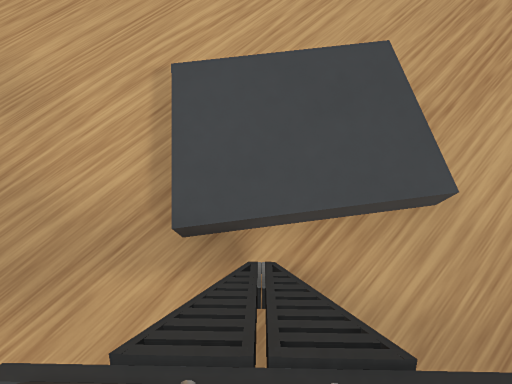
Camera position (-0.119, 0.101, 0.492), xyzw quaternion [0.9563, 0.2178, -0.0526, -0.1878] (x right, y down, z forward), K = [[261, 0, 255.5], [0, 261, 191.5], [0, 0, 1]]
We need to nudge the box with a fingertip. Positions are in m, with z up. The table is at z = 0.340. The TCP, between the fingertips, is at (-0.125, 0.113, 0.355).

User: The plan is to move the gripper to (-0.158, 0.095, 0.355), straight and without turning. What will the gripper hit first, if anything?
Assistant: Nothing

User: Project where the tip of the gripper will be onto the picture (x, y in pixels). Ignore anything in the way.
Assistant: (187, 274)

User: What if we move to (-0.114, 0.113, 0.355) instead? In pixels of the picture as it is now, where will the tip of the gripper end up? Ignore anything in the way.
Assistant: (282, 281)
